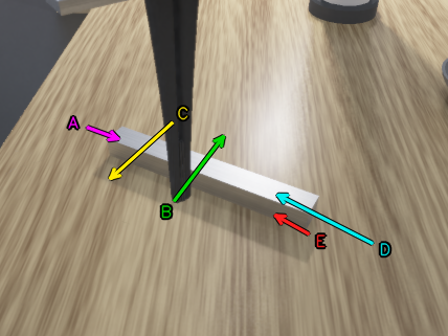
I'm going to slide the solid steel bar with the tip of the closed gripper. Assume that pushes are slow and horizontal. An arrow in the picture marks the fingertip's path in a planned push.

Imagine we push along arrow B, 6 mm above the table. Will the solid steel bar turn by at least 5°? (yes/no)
yes
